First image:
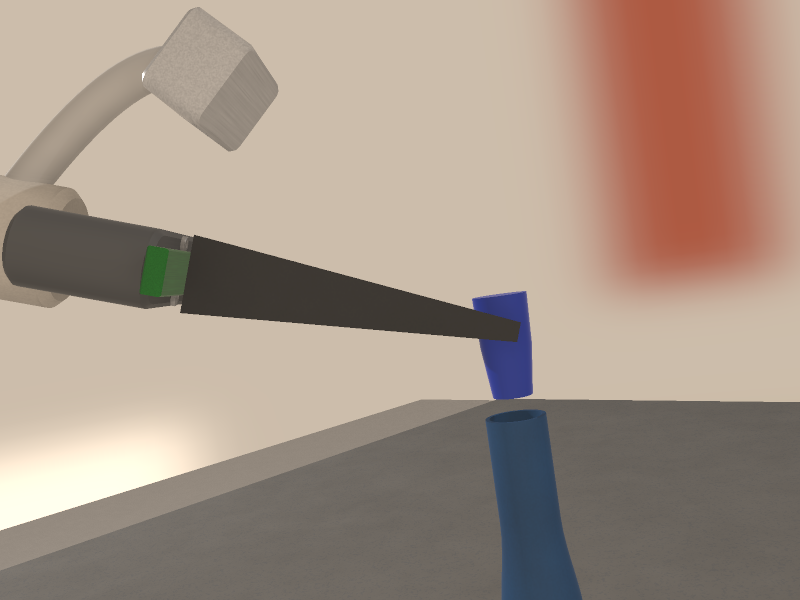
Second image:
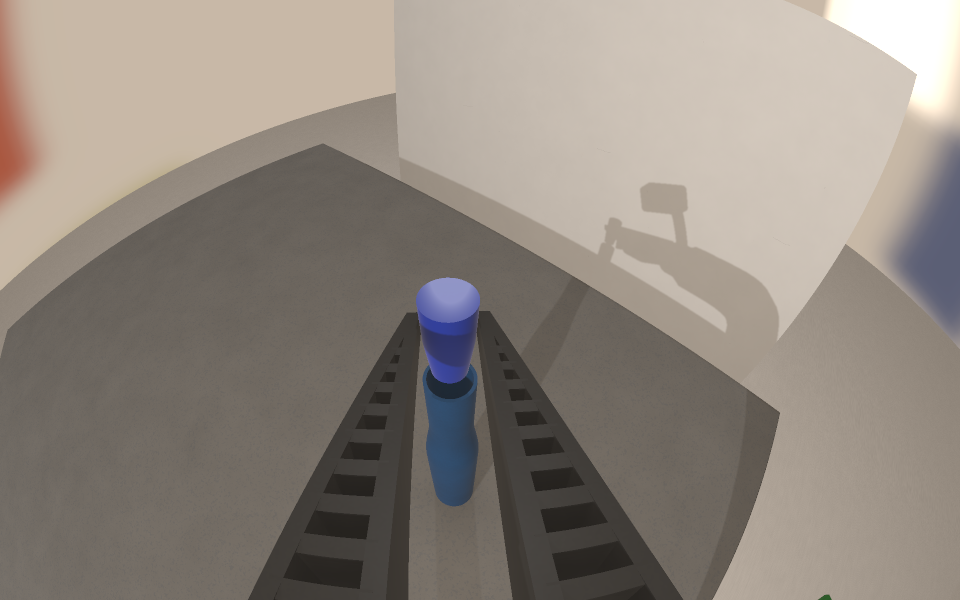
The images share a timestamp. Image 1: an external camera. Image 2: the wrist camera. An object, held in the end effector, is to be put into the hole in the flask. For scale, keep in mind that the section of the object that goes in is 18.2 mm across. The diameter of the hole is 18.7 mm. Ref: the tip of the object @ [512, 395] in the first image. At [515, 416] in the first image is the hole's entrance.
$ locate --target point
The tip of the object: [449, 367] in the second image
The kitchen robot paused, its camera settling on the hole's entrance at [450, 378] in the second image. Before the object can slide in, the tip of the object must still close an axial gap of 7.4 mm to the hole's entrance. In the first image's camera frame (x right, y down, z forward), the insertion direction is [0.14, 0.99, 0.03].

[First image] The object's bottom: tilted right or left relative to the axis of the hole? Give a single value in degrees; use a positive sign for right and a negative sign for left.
-0.2
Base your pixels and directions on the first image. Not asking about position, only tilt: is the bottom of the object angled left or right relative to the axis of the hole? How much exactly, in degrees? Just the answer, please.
Left, 0.2°
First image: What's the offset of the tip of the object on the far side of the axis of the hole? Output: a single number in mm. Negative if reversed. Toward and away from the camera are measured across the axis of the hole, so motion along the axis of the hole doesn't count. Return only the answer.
0.0
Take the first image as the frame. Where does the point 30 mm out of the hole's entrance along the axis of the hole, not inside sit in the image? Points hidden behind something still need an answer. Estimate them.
[503, 332]
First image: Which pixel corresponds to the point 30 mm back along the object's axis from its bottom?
[501, 311]
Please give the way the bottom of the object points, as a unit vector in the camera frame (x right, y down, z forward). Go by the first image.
[0.14, 0.99, 0.03]
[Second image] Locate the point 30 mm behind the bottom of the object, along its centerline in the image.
[448, 312]
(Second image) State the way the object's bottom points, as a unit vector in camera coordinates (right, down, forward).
[-0.05, 0.71, 0.70]
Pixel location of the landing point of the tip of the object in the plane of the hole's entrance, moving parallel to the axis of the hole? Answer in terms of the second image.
[450, 378]
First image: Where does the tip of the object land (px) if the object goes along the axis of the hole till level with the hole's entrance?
[515, 416]
